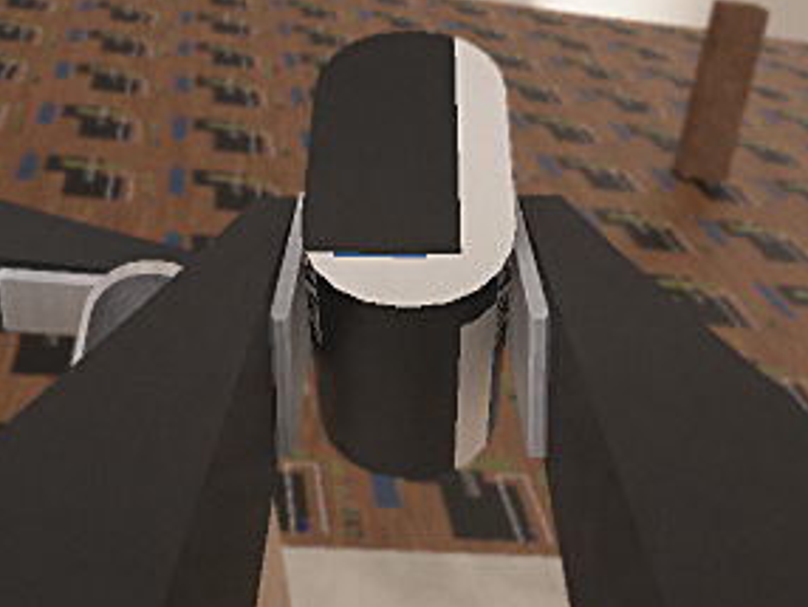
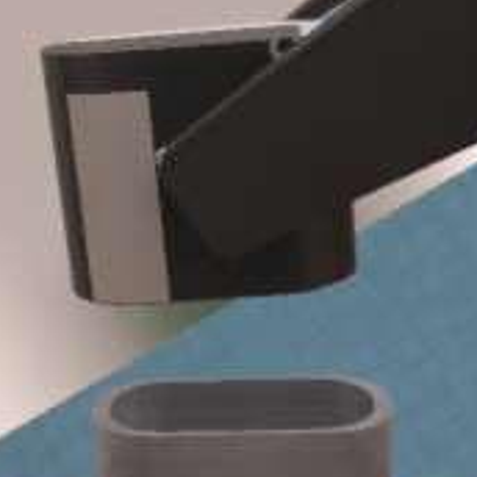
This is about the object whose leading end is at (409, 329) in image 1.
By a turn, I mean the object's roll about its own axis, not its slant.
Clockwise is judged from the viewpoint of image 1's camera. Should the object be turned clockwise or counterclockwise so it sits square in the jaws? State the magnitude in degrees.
1° counterclockwise
